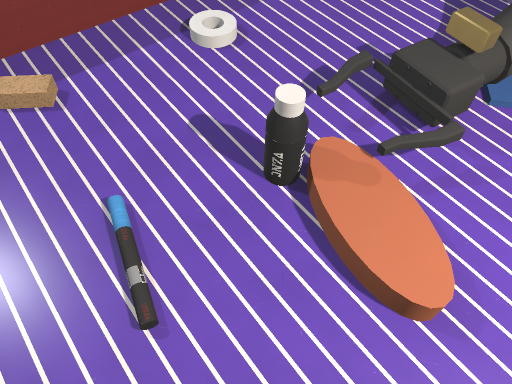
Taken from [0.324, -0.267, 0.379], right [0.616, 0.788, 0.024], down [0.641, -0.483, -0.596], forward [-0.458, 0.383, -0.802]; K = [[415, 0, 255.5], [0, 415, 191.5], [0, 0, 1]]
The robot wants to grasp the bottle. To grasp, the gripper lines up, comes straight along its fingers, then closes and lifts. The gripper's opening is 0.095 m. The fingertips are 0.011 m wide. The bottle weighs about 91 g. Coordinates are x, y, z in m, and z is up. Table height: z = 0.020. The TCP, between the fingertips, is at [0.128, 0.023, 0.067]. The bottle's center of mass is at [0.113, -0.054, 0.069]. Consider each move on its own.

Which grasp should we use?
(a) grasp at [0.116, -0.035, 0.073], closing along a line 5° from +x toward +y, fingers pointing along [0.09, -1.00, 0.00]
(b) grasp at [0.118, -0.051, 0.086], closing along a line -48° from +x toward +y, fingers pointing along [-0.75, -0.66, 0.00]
(b)

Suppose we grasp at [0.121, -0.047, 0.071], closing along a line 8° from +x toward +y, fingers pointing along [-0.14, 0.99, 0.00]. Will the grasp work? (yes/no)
yes

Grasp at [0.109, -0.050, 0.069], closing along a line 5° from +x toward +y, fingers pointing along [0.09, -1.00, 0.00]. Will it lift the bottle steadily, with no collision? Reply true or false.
true

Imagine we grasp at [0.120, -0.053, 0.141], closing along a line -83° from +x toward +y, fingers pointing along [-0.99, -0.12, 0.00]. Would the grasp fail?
Yes

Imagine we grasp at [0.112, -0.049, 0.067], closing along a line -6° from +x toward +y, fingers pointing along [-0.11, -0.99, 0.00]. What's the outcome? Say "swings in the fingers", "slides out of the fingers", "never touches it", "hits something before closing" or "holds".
holds
